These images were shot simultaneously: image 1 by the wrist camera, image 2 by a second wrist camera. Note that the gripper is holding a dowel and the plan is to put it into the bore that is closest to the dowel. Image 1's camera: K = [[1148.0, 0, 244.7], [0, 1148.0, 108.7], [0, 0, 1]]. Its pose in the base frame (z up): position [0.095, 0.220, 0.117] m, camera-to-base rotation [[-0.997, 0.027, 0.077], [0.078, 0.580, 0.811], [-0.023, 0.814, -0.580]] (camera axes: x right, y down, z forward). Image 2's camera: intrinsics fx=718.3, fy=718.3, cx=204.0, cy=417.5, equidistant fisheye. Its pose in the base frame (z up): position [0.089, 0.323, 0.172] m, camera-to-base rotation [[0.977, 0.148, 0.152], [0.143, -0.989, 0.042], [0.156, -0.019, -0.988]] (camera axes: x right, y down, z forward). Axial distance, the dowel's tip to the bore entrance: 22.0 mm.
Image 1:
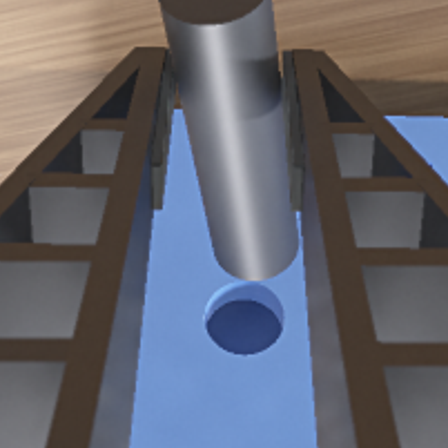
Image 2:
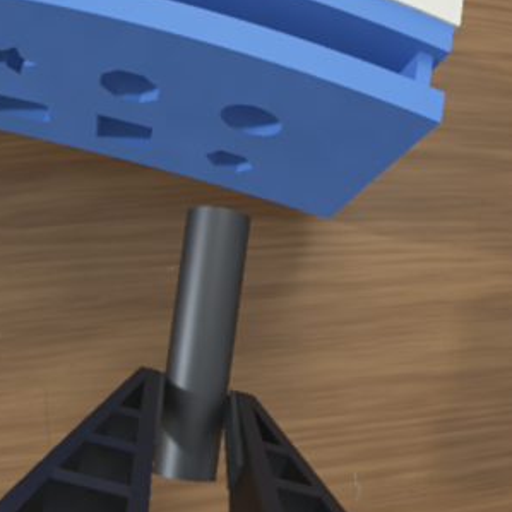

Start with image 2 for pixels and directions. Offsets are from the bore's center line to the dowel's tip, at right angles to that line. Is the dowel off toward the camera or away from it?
away
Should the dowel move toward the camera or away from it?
toward
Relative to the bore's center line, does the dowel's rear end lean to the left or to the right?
Right
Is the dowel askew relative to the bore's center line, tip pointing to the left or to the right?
Left
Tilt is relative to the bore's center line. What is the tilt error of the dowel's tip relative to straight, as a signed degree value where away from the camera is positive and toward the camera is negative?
-5°
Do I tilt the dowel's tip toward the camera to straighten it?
No.
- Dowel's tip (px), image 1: (256, 243)
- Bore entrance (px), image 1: (244, 317)
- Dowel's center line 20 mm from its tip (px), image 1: (242, 161)
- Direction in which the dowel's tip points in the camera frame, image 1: [0.10, 0.64, 0.76]
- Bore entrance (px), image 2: (250, 120)
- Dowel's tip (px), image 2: (219, 215)
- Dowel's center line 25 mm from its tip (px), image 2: (202, 337)
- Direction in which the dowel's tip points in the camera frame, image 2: [0.13, -0.99, -0.04]
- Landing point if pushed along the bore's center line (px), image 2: (243, 121)
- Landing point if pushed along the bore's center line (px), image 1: (252, 308)
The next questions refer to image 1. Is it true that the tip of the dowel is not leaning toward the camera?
No
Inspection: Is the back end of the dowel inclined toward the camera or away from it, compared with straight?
The back end is inclined 5° away from the camera.
